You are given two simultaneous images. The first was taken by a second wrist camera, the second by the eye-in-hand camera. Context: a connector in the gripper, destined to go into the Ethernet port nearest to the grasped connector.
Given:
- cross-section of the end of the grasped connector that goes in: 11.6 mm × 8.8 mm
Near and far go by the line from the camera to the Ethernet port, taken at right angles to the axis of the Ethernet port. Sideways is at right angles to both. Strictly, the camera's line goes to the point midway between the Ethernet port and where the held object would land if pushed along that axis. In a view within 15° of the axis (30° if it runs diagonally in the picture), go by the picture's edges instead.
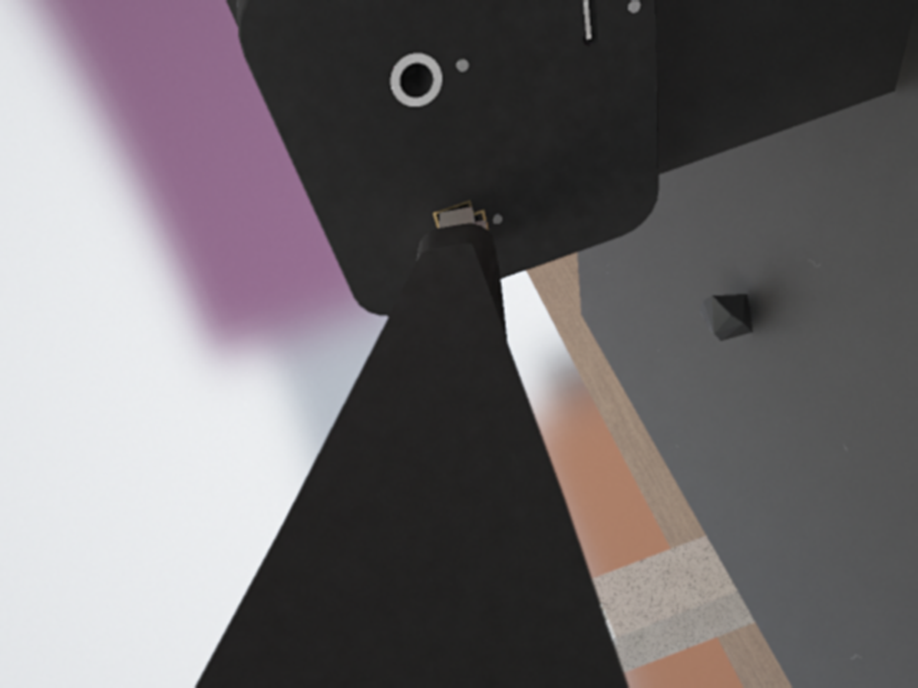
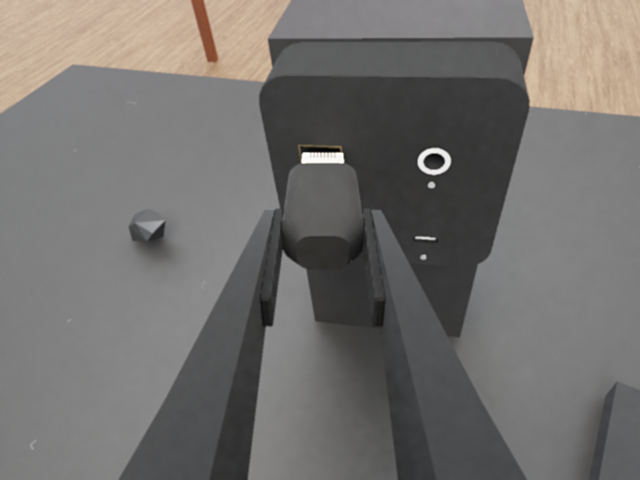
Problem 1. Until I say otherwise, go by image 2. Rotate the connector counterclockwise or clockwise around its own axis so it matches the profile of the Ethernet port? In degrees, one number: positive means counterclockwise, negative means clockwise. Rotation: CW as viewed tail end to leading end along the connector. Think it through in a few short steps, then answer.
Across its leading end, its midline runs from (303, 163) to (342, 163)
Matched to the Ethernet port, that would run from (303, 164) to (342, 161)
So it's rolled about 4° clockwise
Answer: 4

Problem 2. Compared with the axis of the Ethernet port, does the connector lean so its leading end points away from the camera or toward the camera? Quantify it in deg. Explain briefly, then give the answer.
If it were straight, the connector would be seen about 39° from end-on
It's seen about 24° from end-on
Its tail end leans 39 - 24 = 15° toward the camera, so its leading end points away from the camera
Answer: away, 15°

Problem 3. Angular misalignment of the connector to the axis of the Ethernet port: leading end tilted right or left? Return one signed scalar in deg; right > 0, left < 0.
-7
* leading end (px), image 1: (461, 235)
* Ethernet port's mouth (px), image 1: (458, 232)
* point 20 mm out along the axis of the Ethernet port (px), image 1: (486, 287)
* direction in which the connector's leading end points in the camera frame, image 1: [0.00, -0.55, 0.83]
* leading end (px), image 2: (322, 163)
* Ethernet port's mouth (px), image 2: (320, 156)
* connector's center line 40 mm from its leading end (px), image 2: (322, 237)
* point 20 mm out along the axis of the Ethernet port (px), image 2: (307, 200)
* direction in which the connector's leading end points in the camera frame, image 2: [0.00, -0.55, 0.83]
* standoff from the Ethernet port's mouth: 3.1 mm
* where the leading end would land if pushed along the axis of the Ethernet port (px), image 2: (324, 156)
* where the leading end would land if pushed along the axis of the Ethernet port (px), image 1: (457, 227)
